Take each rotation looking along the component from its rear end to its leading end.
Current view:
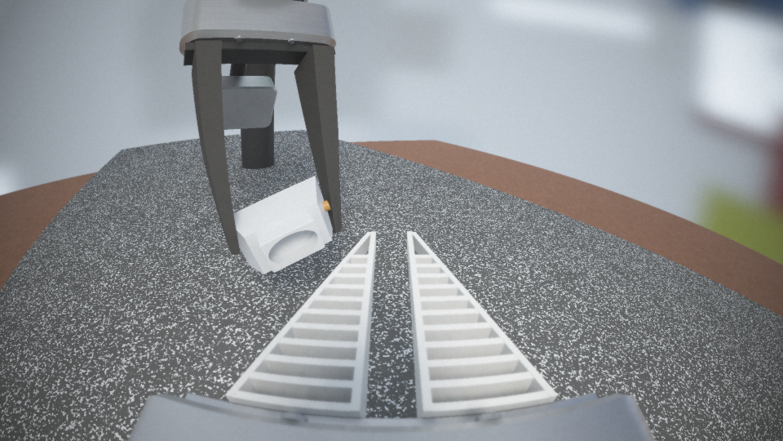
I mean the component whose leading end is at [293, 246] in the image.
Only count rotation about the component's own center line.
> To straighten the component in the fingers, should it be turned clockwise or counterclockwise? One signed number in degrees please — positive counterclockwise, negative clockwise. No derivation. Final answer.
20

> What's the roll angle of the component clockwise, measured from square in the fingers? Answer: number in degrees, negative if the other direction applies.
20
